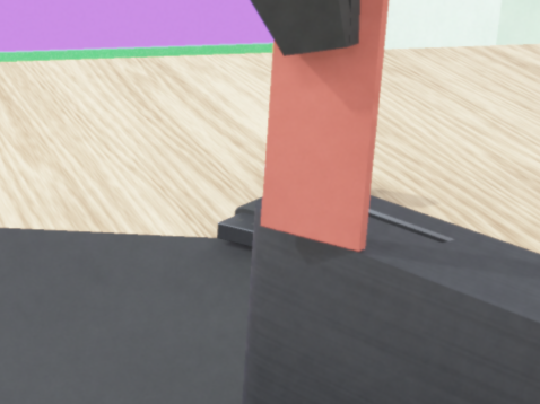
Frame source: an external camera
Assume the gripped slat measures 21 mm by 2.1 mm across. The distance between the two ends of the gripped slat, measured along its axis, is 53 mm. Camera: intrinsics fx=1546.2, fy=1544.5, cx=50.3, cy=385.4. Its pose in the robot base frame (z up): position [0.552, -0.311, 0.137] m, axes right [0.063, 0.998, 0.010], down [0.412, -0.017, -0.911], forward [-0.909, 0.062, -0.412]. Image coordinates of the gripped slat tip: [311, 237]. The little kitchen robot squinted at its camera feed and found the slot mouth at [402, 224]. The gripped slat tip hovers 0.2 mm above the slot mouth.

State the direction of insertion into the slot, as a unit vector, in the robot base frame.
[0.00, 0.00, -1.00]

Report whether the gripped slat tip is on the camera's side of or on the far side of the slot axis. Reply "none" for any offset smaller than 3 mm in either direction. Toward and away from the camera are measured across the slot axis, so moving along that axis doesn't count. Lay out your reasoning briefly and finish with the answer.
Tip at [311, 237], slot at [402, 224]
Gap along the axis ≈ 0.2 mm
Pushed straight in, it lands at [311, 238]
Its miss has a component of 20.1 px towards the camera
Scale that way ≈ 1.7 px/mm
Offset = 20.1 / 1.7 = 11.8 mm
=> Camera's side

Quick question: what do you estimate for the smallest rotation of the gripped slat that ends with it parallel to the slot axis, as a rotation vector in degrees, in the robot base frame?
[0, 0, 0]

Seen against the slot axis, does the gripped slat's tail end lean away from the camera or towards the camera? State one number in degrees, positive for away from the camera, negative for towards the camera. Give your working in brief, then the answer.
Tip at [311, 237]
30 mm back along its center line: [325, 73]
If it were straight, that would be at [325, 73]
The difference has a component of 0.0 px towards the camera
At about 1.3 px/mm, that's 0.0 / 1.3 = 0.0 mm
Its tail end leans asin(0.0 / 30) = 0° that way
=> 0

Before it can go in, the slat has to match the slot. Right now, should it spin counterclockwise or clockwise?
clockwise

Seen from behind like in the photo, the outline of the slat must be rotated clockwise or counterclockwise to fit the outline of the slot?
clockwise

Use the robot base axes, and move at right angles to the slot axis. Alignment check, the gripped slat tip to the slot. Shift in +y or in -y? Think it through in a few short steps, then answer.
Move right ≈ 16.2 mm, along [0.27, 0.96, 0.00]
Move away from the camera ≈ 11.8 mm, along [-0.96, 0.27, 0.00]
y: 16.2 × 0.96 + 11.8 × 0.27 = 18.7 mm
=> +y

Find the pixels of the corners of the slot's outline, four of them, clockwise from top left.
[356, 211], [366, 209], [451, 239], [441, 241]

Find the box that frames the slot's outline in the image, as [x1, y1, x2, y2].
[356, 209, 451, 241]

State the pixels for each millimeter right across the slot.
5.5
